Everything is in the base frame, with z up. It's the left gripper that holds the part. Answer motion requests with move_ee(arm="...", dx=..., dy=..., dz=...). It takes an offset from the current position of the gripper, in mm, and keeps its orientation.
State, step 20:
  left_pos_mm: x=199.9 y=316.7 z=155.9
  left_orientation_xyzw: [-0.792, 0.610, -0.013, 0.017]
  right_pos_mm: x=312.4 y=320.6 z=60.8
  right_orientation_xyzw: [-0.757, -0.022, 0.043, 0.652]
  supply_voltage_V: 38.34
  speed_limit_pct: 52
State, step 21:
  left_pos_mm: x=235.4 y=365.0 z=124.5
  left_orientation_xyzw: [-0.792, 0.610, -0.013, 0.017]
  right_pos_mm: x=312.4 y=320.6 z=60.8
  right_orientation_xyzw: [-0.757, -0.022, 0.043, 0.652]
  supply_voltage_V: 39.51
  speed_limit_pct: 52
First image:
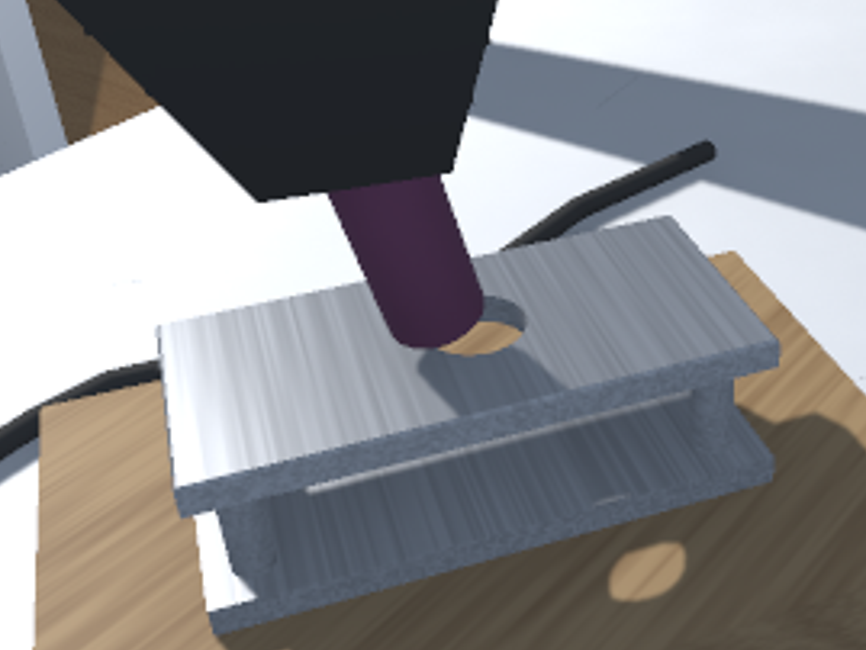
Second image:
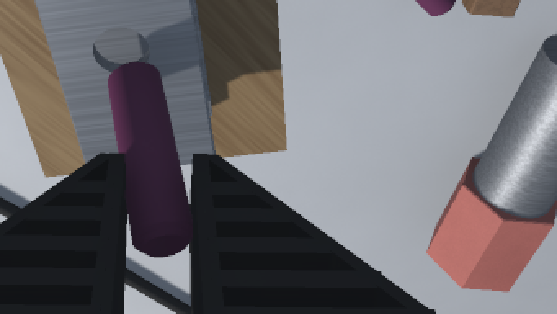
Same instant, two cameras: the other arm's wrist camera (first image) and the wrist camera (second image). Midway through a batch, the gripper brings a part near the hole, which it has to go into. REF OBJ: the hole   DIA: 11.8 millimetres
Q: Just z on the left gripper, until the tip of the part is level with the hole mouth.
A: move_ee(arm="left", dx=0.0, dy=0.0, dz=-2.7)
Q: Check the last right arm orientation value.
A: [-0.757, -0.022, 0.043, 0.652]
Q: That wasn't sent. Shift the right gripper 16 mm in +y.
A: move_ee(arm="right", dx=0.0, dy=16.0, dz=0.0)
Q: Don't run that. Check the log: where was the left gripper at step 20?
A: x=199.9 y=316.7 z=155.9
